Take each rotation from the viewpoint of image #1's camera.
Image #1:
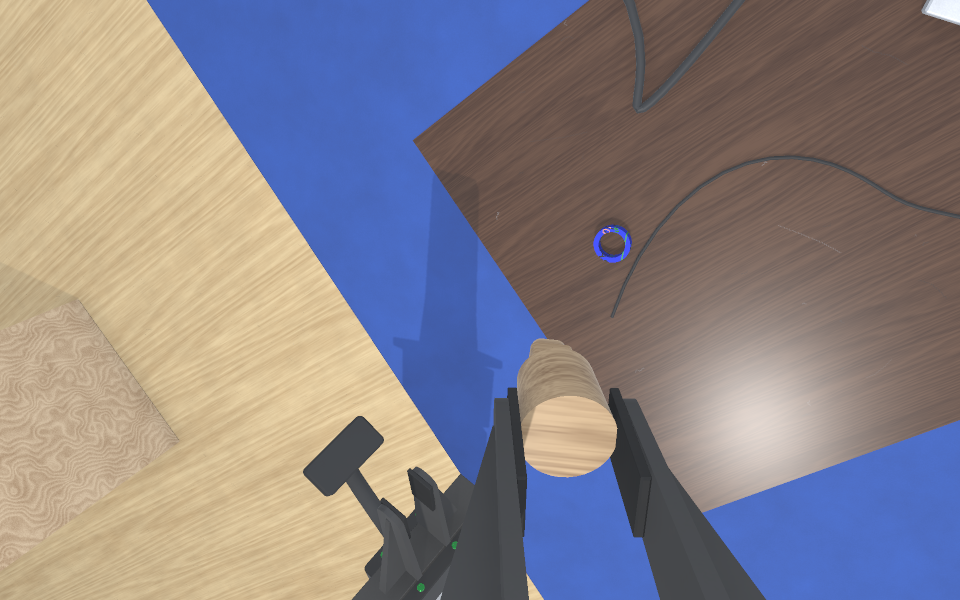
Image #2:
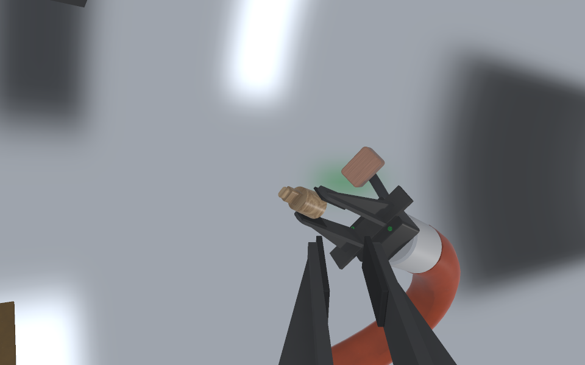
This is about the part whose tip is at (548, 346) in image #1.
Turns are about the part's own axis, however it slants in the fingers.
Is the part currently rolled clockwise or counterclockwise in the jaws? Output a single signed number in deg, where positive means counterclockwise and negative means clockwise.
-6

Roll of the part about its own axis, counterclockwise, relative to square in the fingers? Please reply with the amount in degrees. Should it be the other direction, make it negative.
-6
